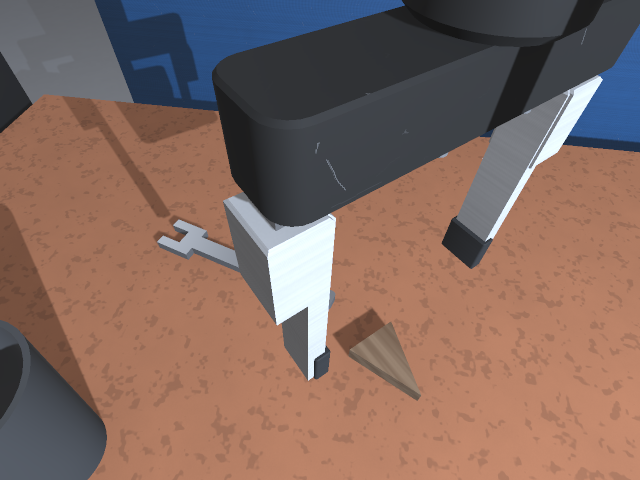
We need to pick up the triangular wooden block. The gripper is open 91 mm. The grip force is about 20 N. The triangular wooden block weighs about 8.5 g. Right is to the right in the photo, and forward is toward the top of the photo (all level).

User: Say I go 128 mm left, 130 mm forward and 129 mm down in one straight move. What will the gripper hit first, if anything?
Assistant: The table
